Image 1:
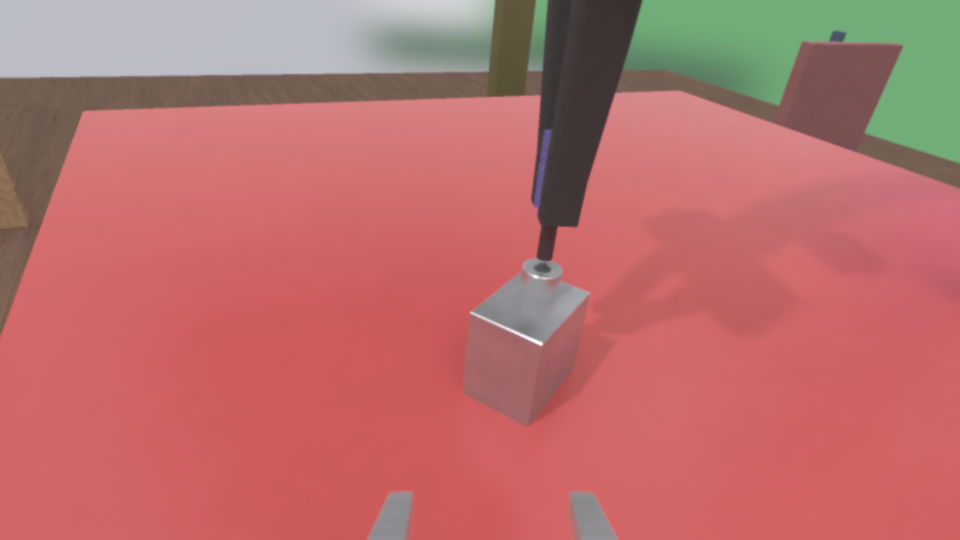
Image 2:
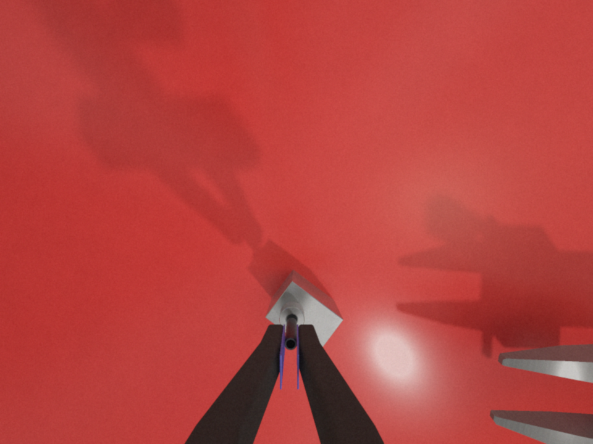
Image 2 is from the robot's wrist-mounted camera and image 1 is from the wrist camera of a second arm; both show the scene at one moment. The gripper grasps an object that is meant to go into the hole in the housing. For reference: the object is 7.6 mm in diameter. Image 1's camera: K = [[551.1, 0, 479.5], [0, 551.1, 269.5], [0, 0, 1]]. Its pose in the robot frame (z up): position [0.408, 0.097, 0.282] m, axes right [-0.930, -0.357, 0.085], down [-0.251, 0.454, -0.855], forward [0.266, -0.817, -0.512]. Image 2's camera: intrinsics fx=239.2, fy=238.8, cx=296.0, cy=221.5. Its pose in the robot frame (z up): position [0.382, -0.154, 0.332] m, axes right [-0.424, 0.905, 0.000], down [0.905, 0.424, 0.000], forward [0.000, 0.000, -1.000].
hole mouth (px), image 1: [542, 267]
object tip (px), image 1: [544, 257]
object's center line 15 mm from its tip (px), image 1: [549, 228]
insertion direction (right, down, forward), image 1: [-0.08, 0.86, 0.51]
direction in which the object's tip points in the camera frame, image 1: [-0.08, 0.86, 0.51]
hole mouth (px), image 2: [291, 319]
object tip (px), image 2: [291, 322]
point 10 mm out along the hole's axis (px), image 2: [291, 325]
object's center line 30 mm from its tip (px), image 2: [290, 343]
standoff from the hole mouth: 5.6 mm
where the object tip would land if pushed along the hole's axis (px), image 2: [291, 319]
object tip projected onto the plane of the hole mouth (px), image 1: [542, 267]
